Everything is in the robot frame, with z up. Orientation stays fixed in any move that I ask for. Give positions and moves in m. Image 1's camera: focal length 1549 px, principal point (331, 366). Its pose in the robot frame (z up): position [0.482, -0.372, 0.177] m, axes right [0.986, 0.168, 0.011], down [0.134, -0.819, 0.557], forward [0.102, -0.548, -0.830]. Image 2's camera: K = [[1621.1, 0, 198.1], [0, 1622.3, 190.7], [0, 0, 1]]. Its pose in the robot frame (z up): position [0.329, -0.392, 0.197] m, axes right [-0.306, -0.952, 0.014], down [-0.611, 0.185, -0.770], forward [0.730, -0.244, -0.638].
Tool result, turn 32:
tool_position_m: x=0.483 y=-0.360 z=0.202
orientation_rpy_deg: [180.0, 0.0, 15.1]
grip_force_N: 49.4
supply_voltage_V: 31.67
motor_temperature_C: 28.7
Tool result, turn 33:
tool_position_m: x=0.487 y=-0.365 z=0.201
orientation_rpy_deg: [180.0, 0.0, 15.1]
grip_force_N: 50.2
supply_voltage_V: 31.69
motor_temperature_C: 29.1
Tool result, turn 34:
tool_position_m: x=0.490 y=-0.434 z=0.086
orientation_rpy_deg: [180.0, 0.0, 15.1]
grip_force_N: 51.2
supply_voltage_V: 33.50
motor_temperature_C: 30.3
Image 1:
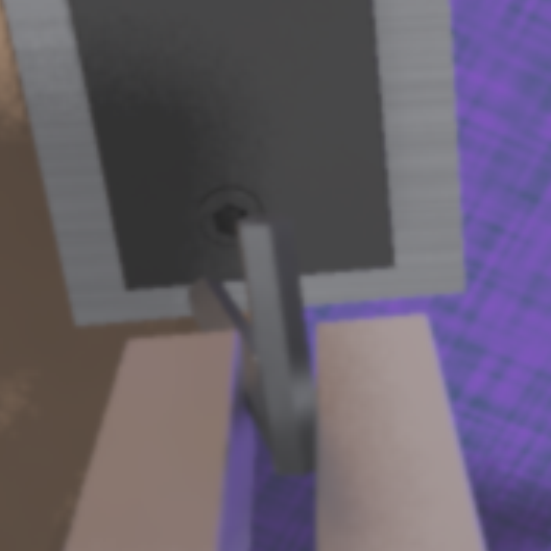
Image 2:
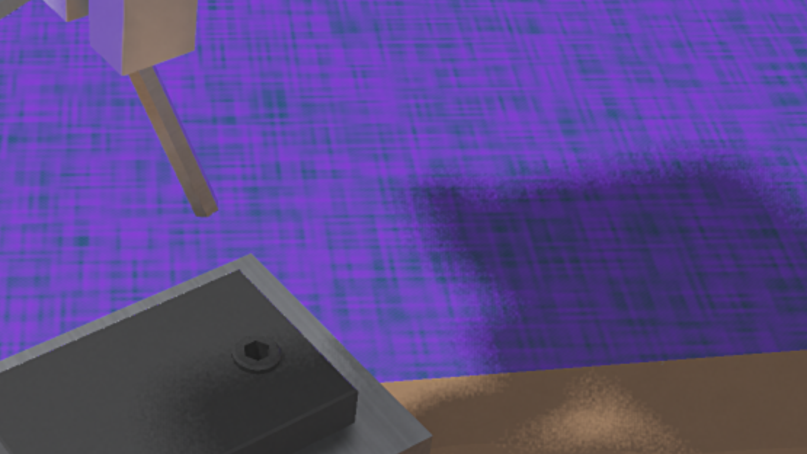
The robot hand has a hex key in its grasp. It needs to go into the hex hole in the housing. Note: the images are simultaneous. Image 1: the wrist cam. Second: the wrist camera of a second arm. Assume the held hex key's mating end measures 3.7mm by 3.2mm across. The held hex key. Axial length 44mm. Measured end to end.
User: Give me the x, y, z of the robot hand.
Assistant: x=0.490 y=-0.434 z=0.086
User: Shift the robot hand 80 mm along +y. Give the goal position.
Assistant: x=0.490 y=-0.354 z=0.086
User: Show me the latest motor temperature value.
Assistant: 30.3 C
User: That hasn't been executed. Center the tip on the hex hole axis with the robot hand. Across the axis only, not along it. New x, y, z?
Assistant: x=0.492 y=-0.443 z=0.086
